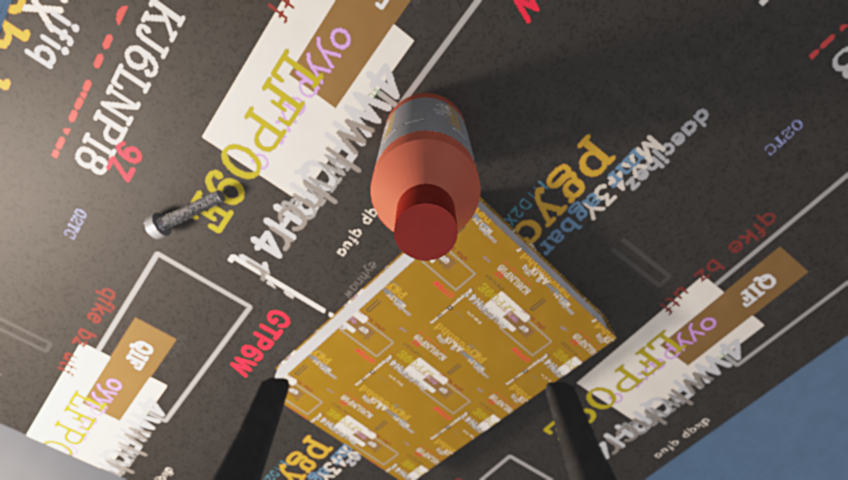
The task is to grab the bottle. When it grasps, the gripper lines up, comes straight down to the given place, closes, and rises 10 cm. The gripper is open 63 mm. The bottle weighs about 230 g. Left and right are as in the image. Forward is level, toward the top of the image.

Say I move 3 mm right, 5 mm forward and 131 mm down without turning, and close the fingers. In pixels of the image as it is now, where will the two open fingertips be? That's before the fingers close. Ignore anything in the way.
[358, 178] and [494, 181]

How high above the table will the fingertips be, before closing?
133 mm

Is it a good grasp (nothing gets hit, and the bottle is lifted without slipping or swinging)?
No.
